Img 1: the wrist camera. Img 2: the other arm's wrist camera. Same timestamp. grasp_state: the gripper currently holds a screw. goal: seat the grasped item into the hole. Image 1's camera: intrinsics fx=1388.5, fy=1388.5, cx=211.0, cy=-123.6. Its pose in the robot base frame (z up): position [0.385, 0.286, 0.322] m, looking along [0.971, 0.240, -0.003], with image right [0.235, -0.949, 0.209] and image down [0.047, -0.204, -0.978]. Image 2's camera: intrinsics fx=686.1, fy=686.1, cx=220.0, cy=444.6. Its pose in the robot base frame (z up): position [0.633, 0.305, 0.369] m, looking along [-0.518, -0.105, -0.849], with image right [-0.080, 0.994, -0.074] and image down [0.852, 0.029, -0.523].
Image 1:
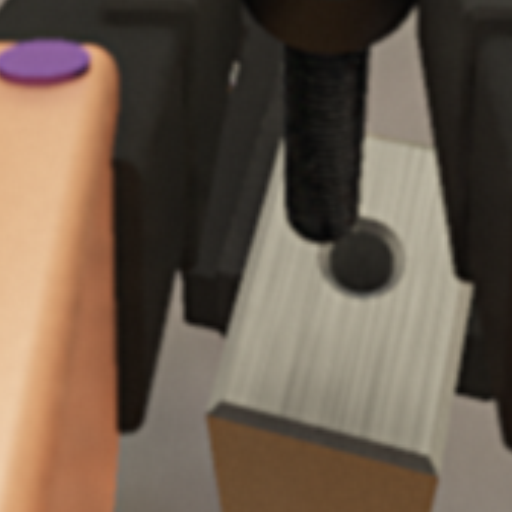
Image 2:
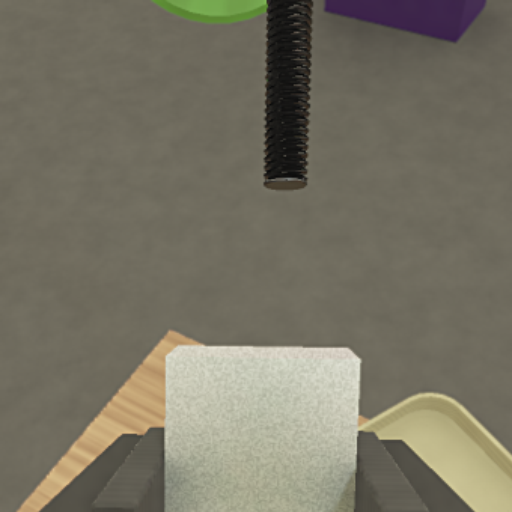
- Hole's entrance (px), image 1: (361, 257)
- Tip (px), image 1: (321, 212)
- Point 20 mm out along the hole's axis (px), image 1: (366, 180)
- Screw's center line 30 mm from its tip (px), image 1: (326, 49)
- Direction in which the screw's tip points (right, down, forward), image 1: [0.04, 0.66, 0.75]
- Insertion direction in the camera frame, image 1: [0.05, 0.65, 0.76]
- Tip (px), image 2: (285, 186)
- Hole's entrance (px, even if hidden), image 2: (263, 348)
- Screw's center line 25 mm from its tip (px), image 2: (289, 33)
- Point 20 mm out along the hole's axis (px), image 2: (266, 226)
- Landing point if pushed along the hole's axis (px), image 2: (280, 350)
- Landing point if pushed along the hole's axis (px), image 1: (320, 321)
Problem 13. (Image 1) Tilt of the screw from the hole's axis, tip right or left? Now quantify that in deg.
0°
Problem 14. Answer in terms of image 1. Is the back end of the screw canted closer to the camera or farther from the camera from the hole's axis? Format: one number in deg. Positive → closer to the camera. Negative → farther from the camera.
-1
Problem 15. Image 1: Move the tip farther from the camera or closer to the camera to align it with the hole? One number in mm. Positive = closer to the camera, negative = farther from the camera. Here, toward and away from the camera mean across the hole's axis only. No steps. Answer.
-8.6
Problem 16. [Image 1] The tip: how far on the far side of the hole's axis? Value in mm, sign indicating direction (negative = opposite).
-8.6
